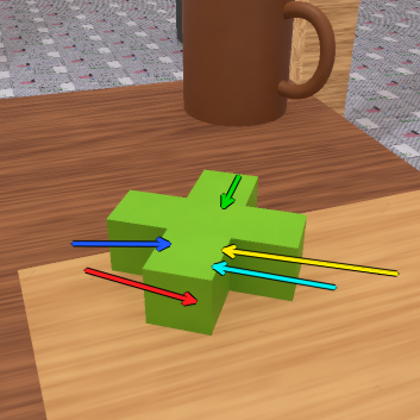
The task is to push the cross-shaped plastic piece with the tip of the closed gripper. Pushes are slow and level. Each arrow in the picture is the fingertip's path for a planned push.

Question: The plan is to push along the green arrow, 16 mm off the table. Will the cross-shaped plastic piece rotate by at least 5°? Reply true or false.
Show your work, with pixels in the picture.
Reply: The push goes from (238, 176) to (223, 206).
In the picture, it goes mostly down.
The center of mass is at (207, 243).
The push's line passes through the center of mass.
Pushing down, through the center of mass, slides it with almost no turn.
Answer: false
